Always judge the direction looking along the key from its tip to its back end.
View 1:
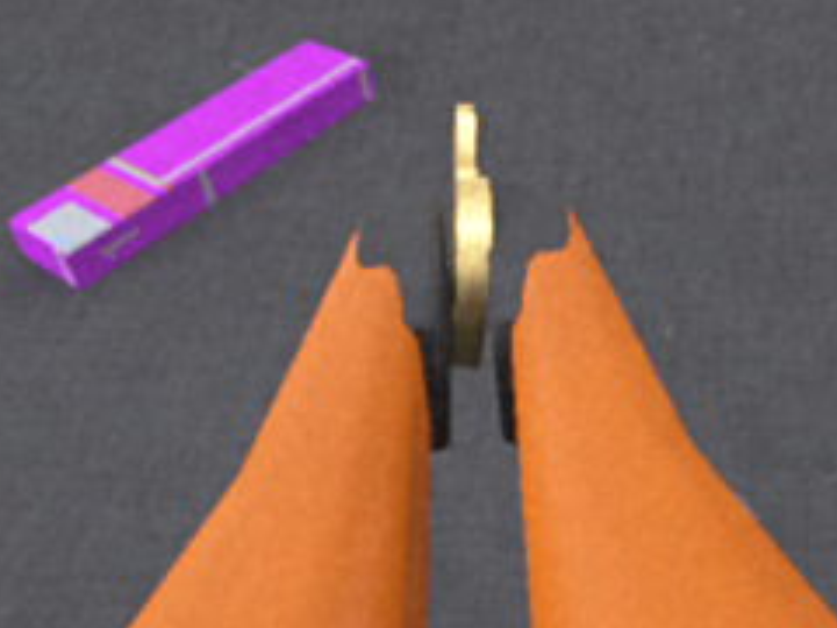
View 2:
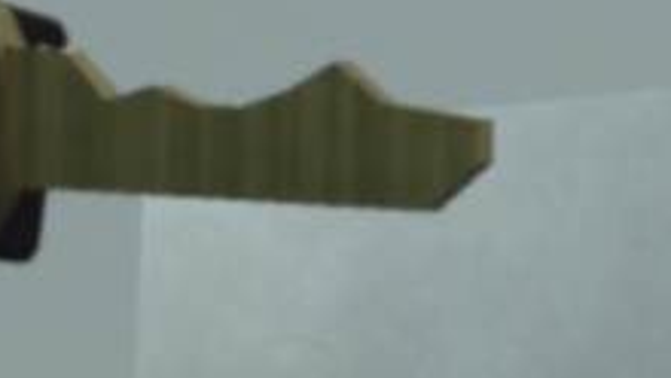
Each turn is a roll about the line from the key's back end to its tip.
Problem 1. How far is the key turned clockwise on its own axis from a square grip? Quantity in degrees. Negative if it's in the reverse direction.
-9
